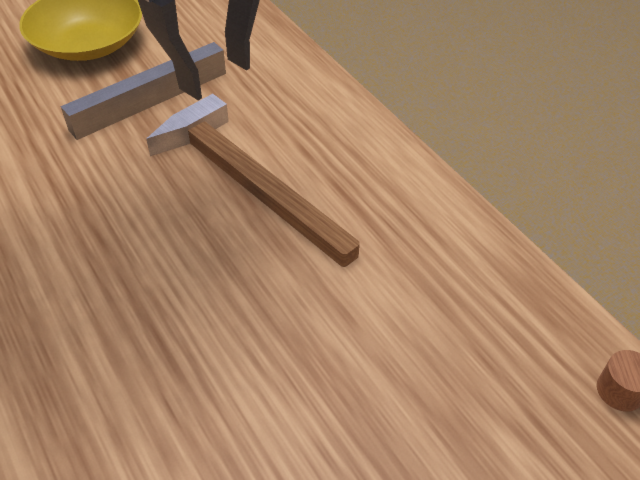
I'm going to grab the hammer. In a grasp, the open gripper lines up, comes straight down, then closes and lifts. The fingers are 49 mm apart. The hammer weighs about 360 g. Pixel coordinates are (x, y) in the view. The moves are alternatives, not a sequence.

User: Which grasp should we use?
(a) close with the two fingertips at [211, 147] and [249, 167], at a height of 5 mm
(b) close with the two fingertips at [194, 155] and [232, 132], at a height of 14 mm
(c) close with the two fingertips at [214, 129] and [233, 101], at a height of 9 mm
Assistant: (b)

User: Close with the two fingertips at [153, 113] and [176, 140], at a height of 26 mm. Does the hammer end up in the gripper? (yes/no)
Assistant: no

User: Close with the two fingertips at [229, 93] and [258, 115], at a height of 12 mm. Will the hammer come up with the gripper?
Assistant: No
